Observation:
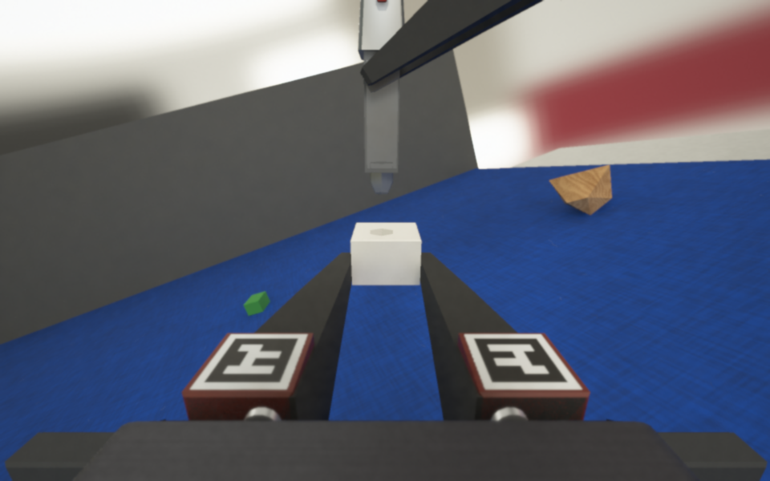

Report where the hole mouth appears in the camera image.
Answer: (381, 232)

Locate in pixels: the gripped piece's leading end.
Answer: (381, 193)

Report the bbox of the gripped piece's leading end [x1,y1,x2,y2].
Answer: [375, 192, 387, 194]

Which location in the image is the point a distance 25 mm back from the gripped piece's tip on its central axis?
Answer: (381, 127)

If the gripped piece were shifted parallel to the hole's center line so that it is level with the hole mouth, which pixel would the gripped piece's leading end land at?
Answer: (381, 232)

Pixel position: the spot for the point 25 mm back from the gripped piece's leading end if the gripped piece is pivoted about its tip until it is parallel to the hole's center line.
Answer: (381, 127)

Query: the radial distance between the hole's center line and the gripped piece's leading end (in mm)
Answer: 0.6 mm
